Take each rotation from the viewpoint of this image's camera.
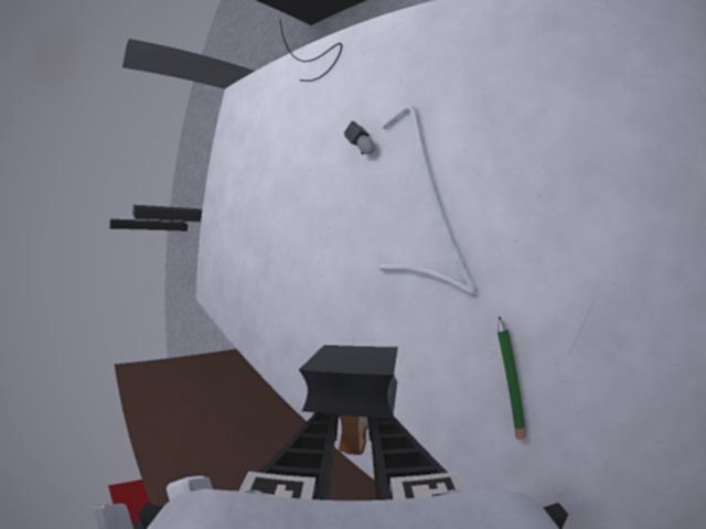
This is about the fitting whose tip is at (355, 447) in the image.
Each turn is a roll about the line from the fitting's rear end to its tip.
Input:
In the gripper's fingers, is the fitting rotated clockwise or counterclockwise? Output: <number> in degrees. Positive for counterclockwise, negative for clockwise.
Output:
-10
